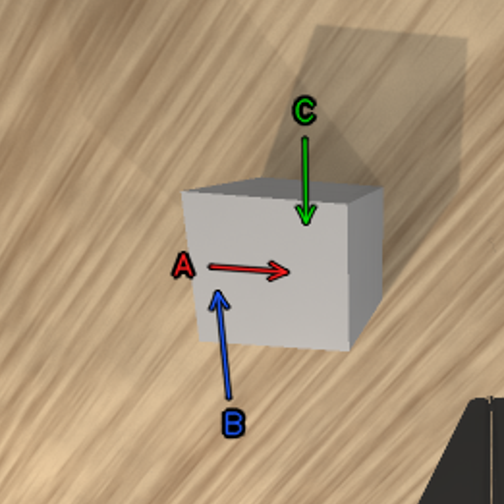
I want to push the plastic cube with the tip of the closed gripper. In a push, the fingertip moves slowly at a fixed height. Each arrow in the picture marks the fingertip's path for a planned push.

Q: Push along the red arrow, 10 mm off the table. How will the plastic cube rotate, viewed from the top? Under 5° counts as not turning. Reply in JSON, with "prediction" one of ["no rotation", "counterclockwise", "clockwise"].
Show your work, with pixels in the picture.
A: The push goes from (210, 266) to (285, 272).
In the picture, it goes mostly right.
The center of mass is at (300, 256). Projected to the push's height, it's at (316, 246).
The push's line passes below the center of mass.
Pushing right, below the center of mass, turns it counterclockwise.
Answer: {"prediction": "counterclockwise"}
